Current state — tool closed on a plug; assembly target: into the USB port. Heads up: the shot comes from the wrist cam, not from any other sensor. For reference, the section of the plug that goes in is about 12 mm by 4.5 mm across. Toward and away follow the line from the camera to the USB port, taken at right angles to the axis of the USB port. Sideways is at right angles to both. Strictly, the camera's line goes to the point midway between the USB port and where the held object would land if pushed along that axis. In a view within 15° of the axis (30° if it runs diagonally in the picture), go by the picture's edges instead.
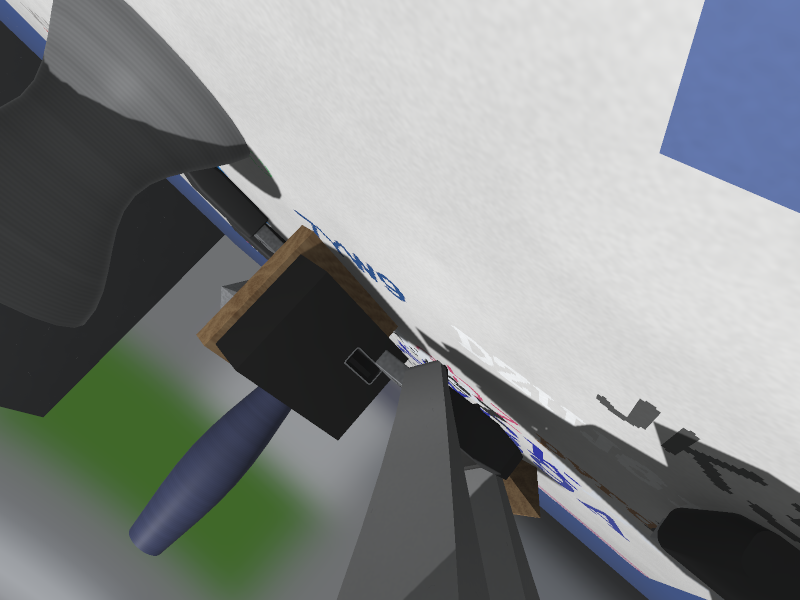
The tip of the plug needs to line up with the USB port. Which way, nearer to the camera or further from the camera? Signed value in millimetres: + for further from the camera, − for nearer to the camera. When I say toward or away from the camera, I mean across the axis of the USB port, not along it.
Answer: 0
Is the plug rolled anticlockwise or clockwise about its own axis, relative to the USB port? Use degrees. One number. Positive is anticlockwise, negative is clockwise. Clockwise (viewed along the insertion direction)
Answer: 0
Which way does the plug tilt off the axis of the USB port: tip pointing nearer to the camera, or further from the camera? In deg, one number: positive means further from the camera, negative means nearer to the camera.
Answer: -15
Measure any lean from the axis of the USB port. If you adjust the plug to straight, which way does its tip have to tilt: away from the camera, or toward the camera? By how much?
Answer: Away from the camera, 15 degrees
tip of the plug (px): (387, 364)
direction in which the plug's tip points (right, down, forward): [-0.70, -0.49, 0.52]
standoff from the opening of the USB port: 6 mm
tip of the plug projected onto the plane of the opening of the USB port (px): (375, 354)
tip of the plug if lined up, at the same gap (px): (375, 376)
